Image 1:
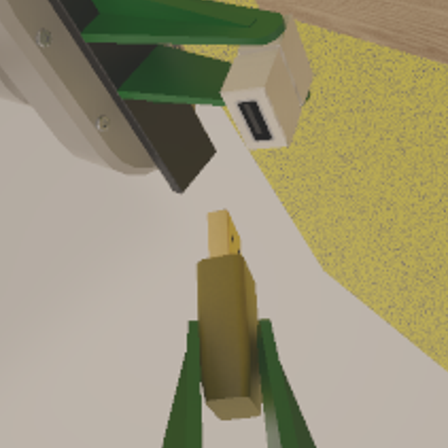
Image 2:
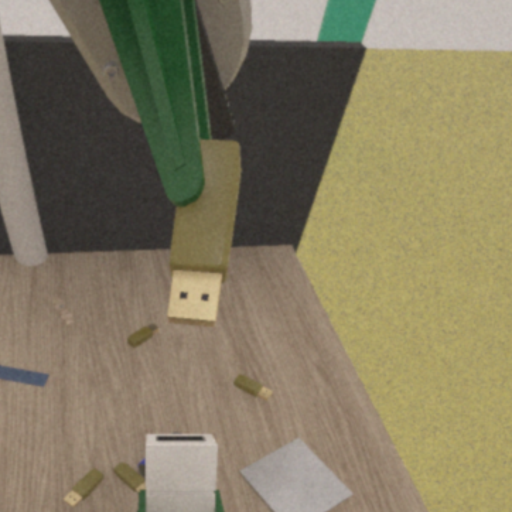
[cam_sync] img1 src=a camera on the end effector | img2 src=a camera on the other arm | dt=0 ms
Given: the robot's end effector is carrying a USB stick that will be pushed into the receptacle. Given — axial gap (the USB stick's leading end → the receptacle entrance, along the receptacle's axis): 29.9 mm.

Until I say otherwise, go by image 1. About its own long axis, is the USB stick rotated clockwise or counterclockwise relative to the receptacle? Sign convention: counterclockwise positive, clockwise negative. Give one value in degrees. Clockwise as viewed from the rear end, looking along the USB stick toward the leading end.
-8

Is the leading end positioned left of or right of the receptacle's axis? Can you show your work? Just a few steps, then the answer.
Leading end at (224, 225), receptacle at (255, 121)
Gap along the axis ≈ 29.9 mm
Pushed straight in, it lands at (260, 127)
Its miss has a component of 7.0 px right
Scale that way ≈ 4.17 px/mm
Offset = 7.0 / 4.17 = 1.7 mm
=> right

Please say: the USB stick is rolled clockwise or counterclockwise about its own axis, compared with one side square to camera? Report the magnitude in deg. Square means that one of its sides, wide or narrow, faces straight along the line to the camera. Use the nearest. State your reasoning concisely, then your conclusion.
Across its leading end, its midline runs from (214, 227) to (234, 223)
Square to the camera, that would run from (214, 226) to (234, 225)
So it's rolled about 13° counterclockwise
=> 13 degrees counterclockwise

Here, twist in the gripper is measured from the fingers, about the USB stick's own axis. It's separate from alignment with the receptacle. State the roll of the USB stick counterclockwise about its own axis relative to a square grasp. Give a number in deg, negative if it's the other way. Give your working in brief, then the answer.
Across its leading end, its midline runs from (214, 227) to (234, 223)
Square in the fingers, that would run from (214, 225) to (234, 225)
So it's rolled about 17° counterclockwise
=> 17

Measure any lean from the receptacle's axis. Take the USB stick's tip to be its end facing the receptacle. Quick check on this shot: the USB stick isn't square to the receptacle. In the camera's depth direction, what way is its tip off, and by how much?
Away from the camera, 4°

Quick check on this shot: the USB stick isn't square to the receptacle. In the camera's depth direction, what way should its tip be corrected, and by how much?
Toward the camera, 4°

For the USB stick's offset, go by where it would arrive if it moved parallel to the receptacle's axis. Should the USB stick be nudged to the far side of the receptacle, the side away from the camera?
No

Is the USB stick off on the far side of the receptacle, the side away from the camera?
Yes

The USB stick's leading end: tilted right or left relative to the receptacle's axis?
left
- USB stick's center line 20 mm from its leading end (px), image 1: (228, 305)
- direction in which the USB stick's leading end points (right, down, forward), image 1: [-0.01, -0.87, 0.49]
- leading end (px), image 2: (191, 322)
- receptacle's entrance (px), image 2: (180, 438)
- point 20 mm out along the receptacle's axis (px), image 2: (182, 363)
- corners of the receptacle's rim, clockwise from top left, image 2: (157, 436), (202, 436), (204, 441), (157, 441)
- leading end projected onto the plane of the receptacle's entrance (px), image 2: (188, 438)
